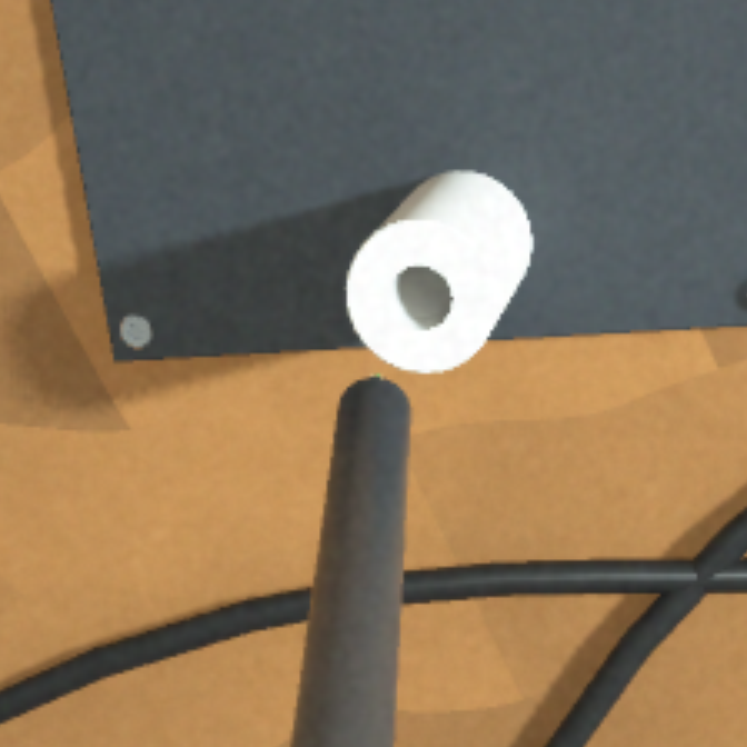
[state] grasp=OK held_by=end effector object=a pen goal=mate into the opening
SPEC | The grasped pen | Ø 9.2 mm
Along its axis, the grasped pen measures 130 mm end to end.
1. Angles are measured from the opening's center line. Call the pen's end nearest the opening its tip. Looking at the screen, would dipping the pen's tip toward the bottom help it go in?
Yes
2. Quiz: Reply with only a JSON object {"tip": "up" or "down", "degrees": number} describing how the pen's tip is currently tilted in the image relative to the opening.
{"tip": "up", "degrees": 3.9}
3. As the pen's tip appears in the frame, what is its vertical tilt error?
Tip tilted up
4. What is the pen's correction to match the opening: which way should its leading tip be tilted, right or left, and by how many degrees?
Right, 9.5 degrees
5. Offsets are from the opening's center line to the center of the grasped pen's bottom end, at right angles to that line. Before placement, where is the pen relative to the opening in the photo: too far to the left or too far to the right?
It's too far to the right.
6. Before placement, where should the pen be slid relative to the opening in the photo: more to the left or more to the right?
It should be slid more to the left.
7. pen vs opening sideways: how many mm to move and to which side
2.1 mm, left
